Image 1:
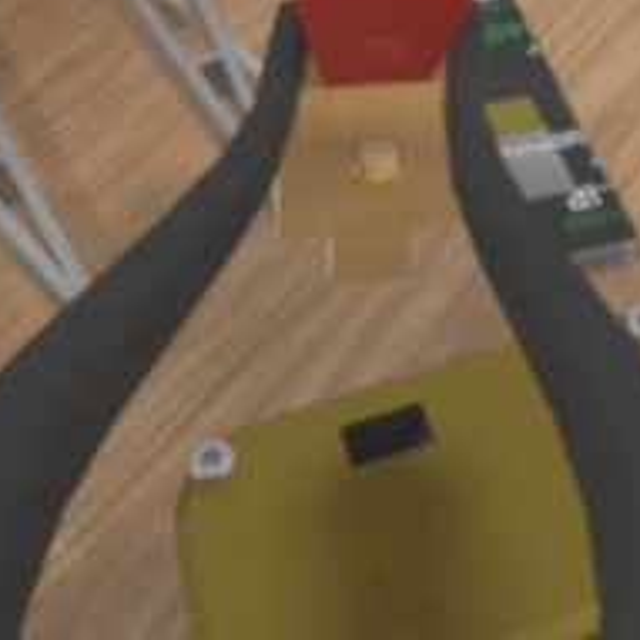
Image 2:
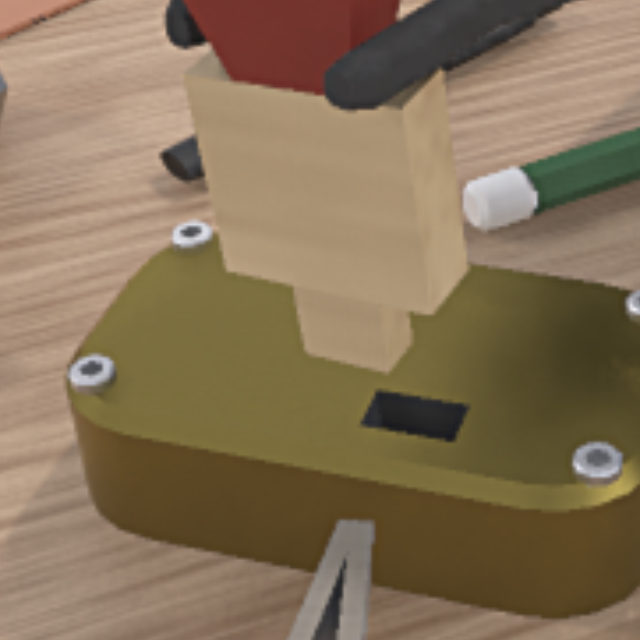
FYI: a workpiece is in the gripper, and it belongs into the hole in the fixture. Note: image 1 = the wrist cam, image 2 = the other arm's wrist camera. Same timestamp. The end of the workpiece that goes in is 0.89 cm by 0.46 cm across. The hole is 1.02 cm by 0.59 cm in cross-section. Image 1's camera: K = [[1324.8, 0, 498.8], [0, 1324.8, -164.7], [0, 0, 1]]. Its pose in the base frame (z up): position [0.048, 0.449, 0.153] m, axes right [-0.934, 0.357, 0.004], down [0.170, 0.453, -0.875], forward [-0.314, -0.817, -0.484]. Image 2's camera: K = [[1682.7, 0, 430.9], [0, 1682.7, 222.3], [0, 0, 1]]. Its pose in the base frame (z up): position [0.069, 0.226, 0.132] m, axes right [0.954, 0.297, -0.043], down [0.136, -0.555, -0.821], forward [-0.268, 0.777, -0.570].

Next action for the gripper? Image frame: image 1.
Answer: Tilt the workpiece's top 4° to the left, pivoting on its tip. Roll it 10° anticlockwise, as seen from its top. Shift the workpiece 1 mm to the right and 10 mm toward the viewer. Then push it straight in.
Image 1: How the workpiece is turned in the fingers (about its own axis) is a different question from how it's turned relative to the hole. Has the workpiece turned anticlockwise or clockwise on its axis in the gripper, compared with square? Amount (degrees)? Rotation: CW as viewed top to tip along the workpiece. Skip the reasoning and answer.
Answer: anticlockwise, 11°
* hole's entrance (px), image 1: x=387, y=434
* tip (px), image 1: x=367, y=267
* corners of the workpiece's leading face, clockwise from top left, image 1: x=329, y=257, x=401, y=251, x=406, y=278, x=333, y=285
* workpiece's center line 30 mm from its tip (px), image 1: x=375, y=61
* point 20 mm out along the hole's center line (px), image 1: x=380, y=314
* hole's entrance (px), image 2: x=414, y=415
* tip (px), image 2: x=359, y=349
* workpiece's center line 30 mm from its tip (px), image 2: x=309, y=65
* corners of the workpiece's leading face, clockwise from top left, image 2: x=332, y=326, x=410, y=344, x=388, y=373, x=308, y=354
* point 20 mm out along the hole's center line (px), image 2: x=404, y=257
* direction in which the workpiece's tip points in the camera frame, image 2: [0.12, 0.83, 0.55]
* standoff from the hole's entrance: 16 mm
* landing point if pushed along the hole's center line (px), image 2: x=370, y=479
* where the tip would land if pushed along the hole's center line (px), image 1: x=373, y=363
